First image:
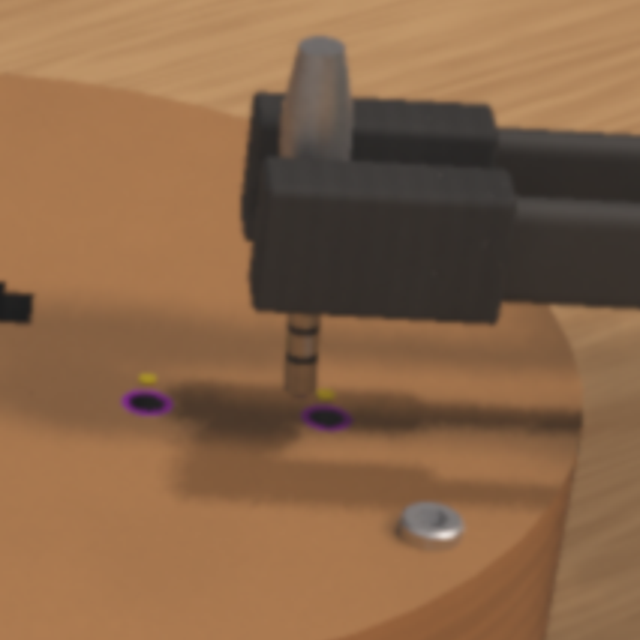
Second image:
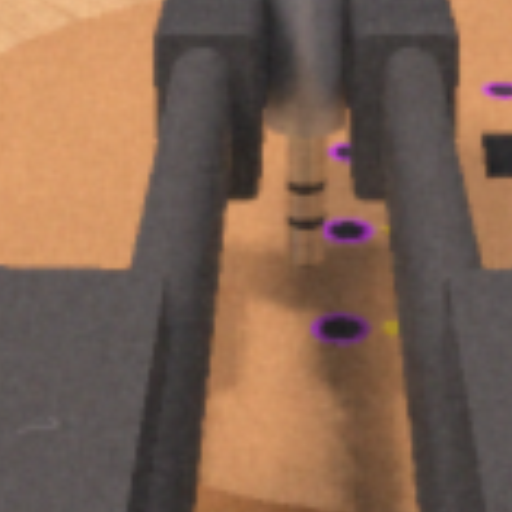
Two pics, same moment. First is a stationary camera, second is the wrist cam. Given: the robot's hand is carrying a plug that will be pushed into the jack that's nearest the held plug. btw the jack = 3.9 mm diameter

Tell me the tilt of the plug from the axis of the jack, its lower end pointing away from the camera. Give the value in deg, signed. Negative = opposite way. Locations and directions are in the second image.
-3
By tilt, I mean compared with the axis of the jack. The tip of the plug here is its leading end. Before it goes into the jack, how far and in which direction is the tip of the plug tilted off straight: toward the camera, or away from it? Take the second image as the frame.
3° toward the camera
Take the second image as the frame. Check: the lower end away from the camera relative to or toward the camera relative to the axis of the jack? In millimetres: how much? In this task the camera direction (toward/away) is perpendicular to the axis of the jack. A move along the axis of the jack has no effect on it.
Away, 3.7 mm
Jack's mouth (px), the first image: (326, 418)
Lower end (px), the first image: (299, 391)
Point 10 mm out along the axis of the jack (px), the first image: (337, 338)
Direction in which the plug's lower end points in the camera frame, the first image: [0.02, 0.86, 0.51]
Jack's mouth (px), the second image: (341, 328)
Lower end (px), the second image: (305, 262)
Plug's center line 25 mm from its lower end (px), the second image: (306, 6)
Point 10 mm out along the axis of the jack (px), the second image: (342, 234)
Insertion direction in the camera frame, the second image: [0.00, 0.95, 0.30]
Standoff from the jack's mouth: 5.1 mm
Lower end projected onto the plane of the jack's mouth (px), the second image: (305, 308)
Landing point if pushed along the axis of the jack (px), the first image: (294, 431)
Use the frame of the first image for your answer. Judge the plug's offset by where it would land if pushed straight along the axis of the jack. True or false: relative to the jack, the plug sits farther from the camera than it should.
False
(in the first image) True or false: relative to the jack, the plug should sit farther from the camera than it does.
True
